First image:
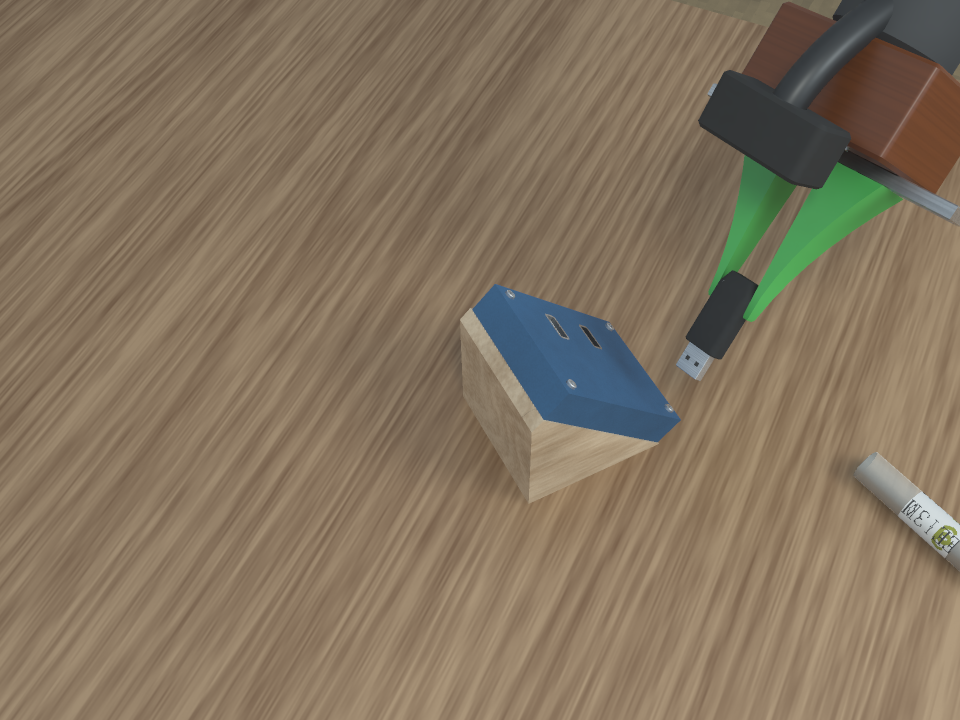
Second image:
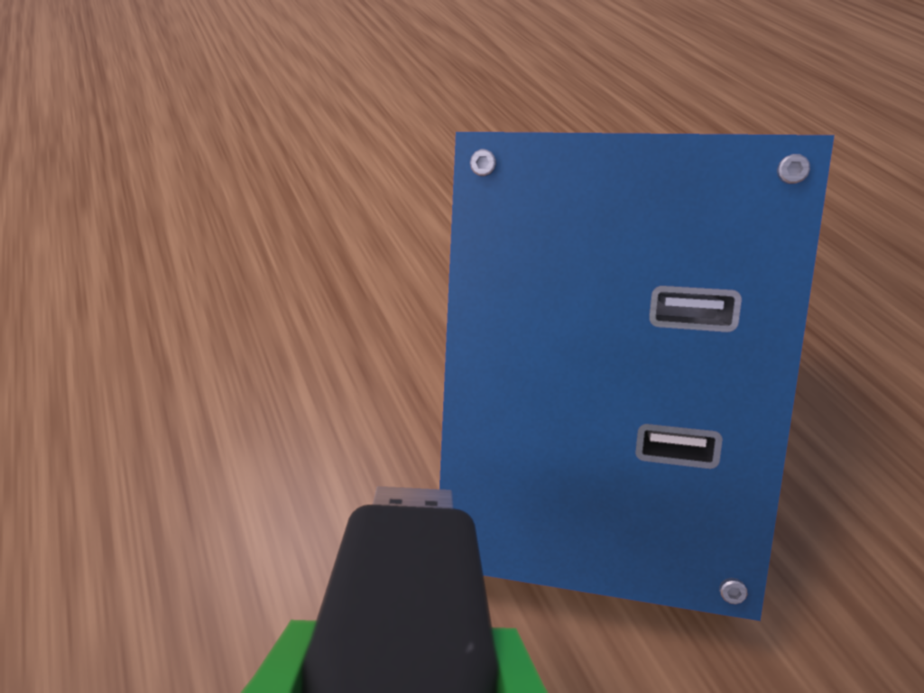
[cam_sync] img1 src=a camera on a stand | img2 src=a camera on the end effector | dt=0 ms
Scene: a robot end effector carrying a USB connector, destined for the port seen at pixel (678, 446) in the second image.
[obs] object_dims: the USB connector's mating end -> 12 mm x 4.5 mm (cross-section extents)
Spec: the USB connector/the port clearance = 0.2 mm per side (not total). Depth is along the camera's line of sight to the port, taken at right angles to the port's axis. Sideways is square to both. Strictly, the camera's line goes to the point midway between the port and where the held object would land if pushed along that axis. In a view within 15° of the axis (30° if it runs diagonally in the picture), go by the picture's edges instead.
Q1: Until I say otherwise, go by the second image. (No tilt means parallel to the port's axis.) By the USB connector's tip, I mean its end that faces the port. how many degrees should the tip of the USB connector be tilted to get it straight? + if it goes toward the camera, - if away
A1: +2°

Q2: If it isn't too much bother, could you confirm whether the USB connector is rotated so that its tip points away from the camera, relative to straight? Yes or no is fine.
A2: Yes

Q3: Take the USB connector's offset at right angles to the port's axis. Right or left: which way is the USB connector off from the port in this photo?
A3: It's off to the left.

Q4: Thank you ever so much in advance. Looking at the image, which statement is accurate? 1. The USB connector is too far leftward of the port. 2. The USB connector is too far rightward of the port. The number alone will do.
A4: 1

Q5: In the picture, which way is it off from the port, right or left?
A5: left

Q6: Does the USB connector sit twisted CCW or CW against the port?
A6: It sits twisted 2° CW.

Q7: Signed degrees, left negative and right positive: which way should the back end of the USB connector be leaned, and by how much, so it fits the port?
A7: -15°

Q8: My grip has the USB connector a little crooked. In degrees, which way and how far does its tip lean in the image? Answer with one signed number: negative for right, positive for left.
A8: 15°

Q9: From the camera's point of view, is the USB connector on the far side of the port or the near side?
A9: The far side

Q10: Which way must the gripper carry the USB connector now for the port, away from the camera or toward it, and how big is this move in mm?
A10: Toward the camera, 8.8 mm.
